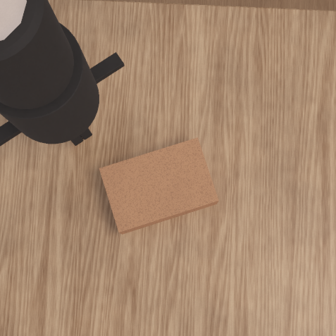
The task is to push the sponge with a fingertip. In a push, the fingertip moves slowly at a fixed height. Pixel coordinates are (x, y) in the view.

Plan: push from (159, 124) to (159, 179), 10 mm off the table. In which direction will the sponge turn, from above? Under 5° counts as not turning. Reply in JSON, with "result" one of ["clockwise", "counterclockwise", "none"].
{"result": "none"}
